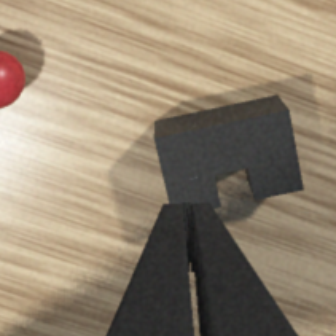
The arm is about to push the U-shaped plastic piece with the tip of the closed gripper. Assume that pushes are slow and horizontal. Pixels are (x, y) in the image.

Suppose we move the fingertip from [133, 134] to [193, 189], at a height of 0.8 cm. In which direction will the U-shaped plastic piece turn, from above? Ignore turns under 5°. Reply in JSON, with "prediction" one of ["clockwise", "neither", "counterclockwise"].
{"prediction": "counterclockwise"}
